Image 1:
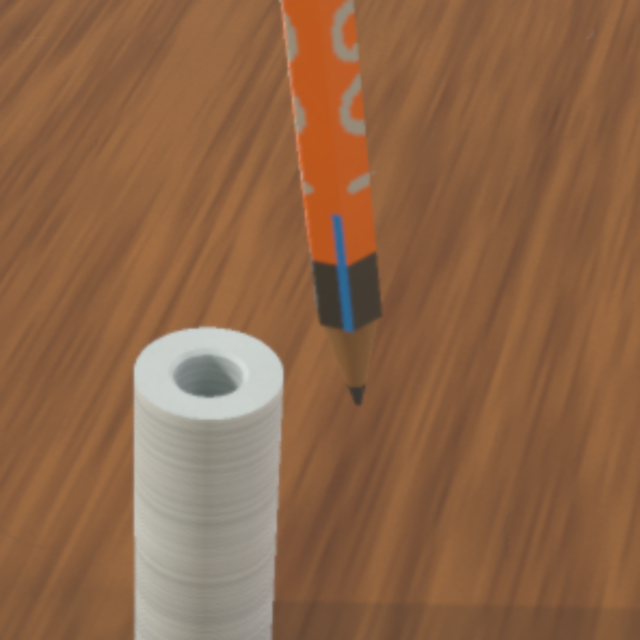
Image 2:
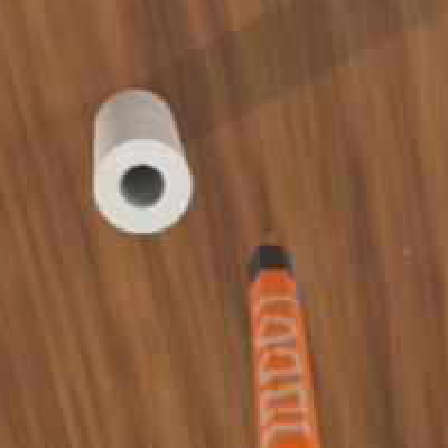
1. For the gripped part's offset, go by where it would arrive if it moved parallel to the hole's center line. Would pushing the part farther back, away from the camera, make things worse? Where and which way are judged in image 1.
No

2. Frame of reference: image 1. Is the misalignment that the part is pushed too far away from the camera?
No

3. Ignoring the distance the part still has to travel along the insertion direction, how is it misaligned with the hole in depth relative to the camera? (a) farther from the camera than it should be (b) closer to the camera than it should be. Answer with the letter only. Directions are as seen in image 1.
b

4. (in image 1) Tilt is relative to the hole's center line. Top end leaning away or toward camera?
toward

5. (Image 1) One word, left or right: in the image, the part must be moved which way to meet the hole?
left

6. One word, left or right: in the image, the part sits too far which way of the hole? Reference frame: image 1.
right

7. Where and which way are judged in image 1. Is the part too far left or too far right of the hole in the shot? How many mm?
Right, 16.6 mm

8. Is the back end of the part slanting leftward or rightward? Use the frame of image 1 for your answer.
It slants leftward.
